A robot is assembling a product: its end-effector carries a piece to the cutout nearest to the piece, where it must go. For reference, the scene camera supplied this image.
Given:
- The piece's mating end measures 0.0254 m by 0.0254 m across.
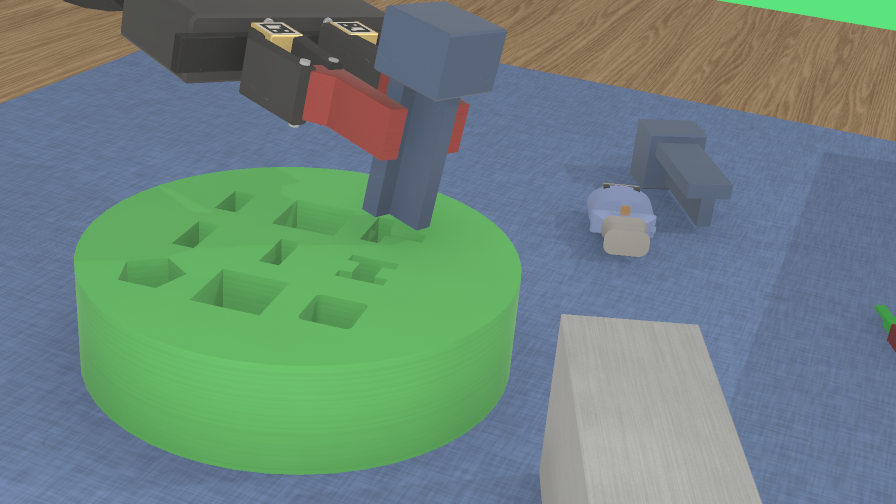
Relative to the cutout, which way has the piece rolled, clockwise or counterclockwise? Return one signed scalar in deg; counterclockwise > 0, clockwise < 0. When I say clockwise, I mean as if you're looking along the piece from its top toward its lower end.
-26
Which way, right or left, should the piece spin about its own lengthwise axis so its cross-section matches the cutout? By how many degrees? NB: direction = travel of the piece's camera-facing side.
Right, 26°
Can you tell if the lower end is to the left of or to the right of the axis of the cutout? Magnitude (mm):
Right, 1.8 mm
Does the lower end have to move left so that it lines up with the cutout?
Yes
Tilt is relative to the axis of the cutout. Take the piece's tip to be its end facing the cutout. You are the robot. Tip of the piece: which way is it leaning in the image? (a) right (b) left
b
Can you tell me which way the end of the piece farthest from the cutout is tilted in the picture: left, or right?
Right
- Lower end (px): (402, 216)
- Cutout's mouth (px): (397, 233)
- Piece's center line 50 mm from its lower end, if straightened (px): (409, 108)
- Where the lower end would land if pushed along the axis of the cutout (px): (401, 232)
